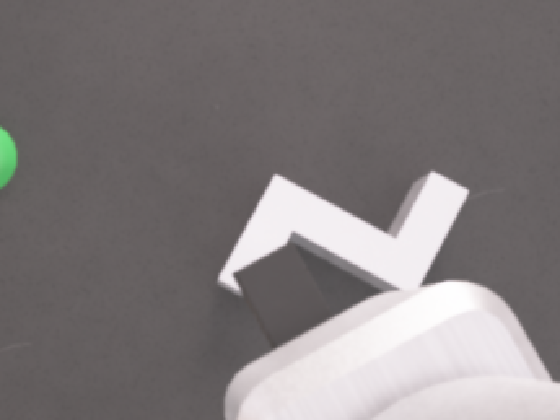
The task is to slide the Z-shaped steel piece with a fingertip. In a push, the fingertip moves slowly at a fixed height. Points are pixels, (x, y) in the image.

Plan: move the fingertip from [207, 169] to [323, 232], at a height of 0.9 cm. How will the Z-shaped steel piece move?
It slides along with almost no turn.
